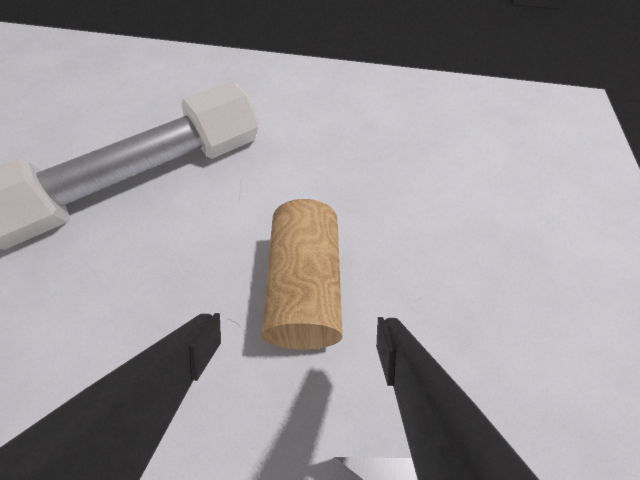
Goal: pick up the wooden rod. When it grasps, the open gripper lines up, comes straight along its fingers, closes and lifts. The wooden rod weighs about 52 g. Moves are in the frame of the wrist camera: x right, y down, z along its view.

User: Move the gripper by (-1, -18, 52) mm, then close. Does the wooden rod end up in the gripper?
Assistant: Yes

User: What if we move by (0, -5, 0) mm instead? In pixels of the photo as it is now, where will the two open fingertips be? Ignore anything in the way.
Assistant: (220, 314) and (376, 318)

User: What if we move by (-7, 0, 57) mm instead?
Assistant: (237, 301) and (346, 304)

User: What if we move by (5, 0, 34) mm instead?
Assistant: (250, 310) and (374, 313)

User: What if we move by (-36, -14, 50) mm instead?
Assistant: (181, 279) and (294, 281)
